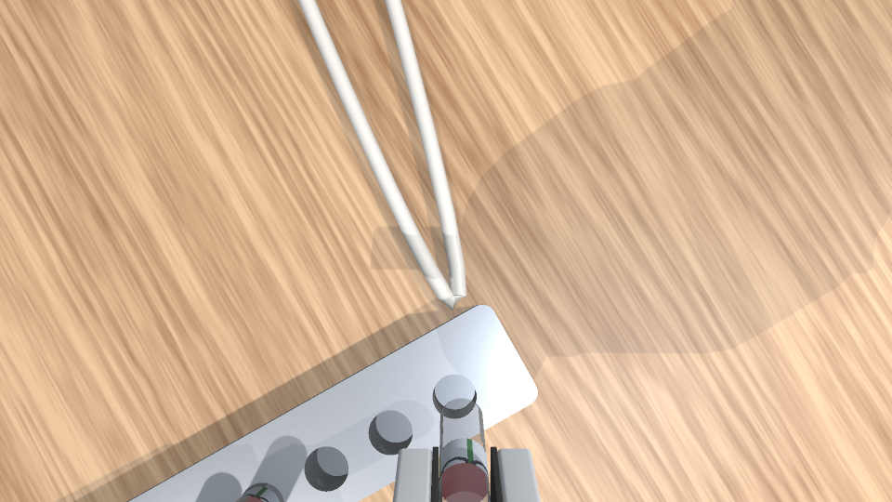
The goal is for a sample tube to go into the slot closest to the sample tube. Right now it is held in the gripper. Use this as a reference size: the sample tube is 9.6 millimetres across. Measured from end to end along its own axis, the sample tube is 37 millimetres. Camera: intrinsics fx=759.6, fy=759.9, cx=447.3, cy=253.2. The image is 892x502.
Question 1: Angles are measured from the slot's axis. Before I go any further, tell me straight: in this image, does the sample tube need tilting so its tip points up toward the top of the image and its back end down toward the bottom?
No

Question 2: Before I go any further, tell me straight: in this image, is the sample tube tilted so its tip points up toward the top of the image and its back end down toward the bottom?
Yes

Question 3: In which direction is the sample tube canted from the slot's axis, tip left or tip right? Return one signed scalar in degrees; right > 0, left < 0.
-1

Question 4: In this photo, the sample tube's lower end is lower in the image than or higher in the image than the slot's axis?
lower
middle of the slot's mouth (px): (454, 396)
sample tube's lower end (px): (461, 415)
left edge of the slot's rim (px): (432, 396)
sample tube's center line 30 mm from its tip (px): (464, 492)
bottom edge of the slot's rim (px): (454, 418)
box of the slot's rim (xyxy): [432, 374, 476, 418]
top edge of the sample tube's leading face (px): (461, 398)
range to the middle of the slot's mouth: 18.7 cm
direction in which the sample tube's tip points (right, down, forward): [0.00, -0.28, 0.96]
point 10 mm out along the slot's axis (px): (454, 401)
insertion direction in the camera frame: [0.01, 0.07, 1.00]
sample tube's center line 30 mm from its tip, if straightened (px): (462, 438)
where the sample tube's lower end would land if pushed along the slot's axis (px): (461, 408)
